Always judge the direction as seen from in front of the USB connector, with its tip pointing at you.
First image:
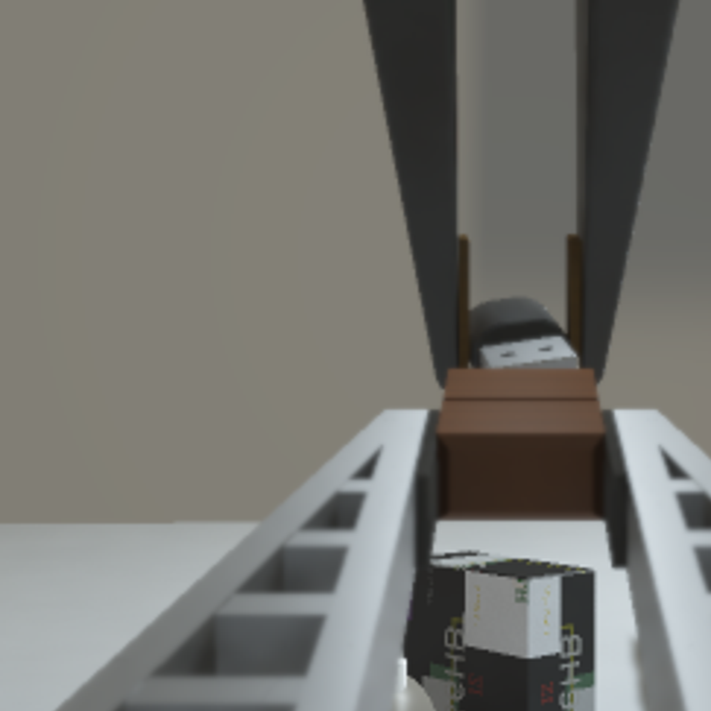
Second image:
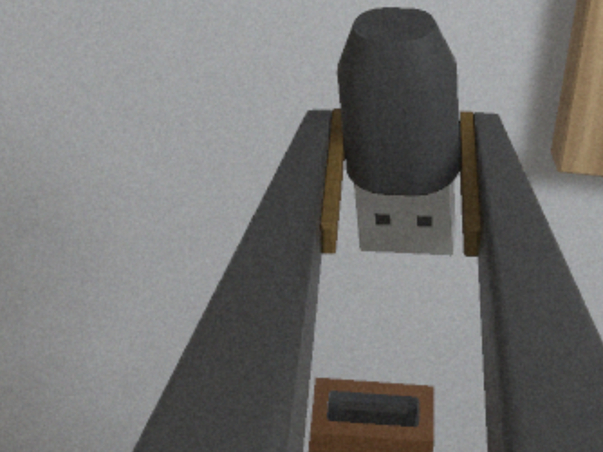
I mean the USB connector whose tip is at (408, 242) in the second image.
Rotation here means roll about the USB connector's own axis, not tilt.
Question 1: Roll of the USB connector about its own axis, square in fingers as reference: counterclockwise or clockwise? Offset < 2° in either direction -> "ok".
counterclockwise
